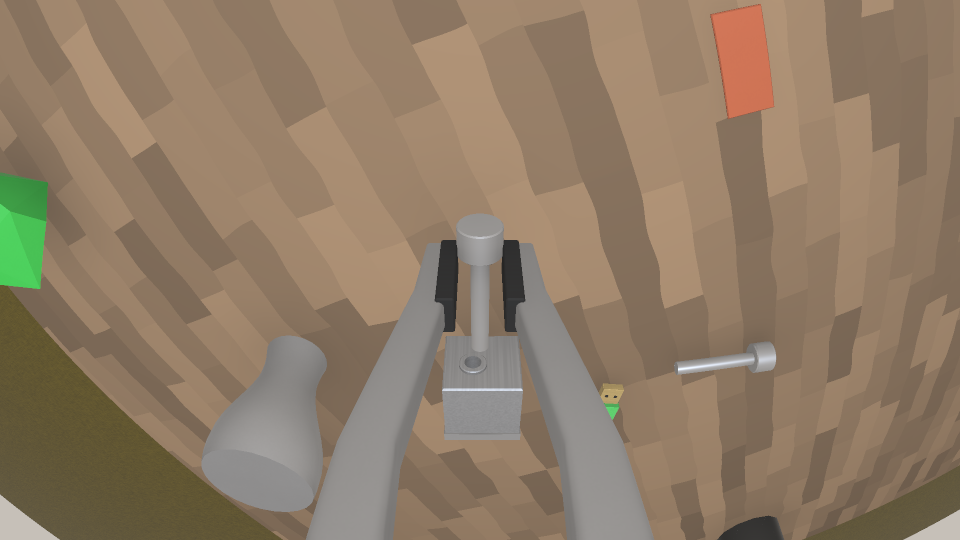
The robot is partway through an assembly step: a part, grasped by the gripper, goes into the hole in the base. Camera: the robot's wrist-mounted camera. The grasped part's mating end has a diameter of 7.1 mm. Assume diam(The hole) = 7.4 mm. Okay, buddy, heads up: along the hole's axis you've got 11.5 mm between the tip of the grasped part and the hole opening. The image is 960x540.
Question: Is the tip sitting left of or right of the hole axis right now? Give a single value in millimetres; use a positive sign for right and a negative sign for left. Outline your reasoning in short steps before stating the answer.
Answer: Tip at [480, 345], hole at [472, 362]
Gap along the axis ≈ 11.5 mm
Pushed straight in, it lands at [479, 364]
Its miss has a component of 7.0 px right
Scale that way ≈ 2.33 px/mm
Offset = 7.0 / 2.33 = 3.0 mm
=> 3.0
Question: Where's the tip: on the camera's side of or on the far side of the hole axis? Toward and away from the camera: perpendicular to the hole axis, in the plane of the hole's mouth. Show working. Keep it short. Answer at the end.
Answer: Tip at [480, 345], hole at [472, 362]
Gap along the axis ≈ 11.5 mm
Pushed straight in, it lands at [479, 364]
Its miss has a component of 2.8 px towards the camera
Scale that way ≈ 1.68 px/mm
Offset = 2.8 / 1.68 = 1.7 mm
=> Camera's side
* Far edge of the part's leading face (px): [479, 339]
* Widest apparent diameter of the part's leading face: 17 px
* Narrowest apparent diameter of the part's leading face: 12 px
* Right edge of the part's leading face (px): [488, 345]
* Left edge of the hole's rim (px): [464, 362]
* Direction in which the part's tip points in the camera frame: [0.00, 0.81, 0.59]
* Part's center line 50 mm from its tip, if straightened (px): [480, 244]
